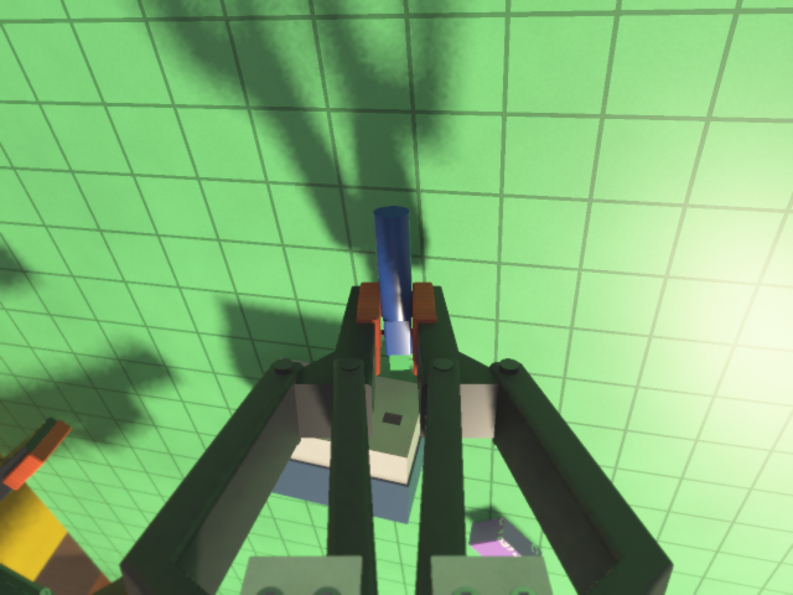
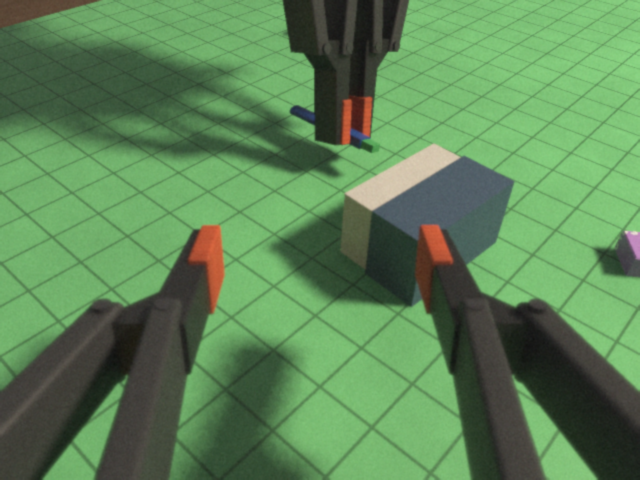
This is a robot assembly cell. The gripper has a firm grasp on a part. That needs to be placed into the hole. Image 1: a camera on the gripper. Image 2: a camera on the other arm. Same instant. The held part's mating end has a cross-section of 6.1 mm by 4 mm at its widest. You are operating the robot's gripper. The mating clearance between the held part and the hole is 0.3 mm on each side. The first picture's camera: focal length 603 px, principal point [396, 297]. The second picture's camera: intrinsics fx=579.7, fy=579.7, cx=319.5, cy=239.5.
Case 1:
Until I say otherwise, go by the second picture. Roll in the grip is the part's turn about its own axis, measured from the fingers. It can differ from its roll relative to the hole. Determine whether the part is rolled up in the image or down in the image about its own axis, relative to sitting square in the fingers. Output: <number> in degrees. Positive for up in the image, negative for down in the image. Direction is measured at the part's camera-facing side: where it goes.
0

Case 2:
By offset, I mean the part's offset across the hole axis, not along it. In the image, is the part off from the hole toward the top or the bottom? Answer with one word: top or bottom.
top

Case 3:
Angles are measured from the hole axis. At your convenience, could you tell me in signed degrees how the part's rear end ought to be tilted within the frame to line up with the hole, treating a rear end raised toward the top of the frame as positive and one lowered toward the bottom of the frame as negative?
+3°

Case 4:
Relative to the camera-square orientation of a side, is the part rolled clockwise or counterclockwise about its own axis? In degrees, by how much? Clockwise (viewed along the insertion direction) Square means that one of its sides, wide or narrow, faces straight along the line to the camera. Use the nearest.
Unclear from this view: somewhere between 55 degrees clockwise and 17 degrees clockwise. A closer look or another angle would help.

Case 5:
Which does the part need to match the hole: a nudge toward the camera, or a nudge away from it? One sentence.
It needs a nudge toward the camera.

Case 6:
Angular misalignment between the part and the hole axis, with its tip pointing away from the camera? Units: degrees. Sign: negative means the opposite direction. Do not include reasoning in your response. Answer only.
1

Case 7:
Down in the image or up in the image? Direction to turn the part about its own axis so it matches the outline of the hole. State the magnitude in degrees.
Down, 14 degrees

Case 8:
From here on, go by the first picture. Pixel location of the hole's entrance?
[392, 418]

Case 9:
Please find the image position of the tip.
[399, 365]

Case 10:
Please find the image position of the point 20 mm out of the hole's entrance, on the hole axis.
[392, 381]

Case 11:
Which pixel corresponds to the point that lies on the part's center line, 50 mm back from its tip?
[392, 235]

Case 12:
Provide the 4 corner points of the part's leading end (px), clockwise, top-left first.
[390, 361], [409, 360], [409, 369], [390, 370]

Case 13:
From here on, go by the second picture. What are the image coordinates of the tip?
[375, 148]

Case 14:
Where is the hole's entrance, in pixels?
[417, 176]

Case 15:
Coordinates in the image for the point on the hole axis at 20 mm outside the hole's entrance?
[385, 158]

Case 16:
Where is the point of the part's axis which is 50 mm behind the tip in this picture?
[305, 114]

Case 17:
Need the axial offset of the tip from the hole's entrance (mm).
29.0 mm

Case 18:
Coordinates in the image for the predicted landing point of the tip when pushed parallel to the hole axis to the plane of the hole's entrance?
[421, 174]

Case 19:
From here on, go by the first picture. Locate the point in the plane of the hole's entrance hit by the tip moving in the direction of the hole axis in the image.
[399, 420]

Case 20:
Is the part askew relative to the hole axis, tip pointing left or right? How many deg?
Right, 3 degrees

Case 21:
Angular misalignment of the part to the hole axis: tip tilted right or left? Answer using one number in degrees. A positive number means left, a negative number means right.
-3
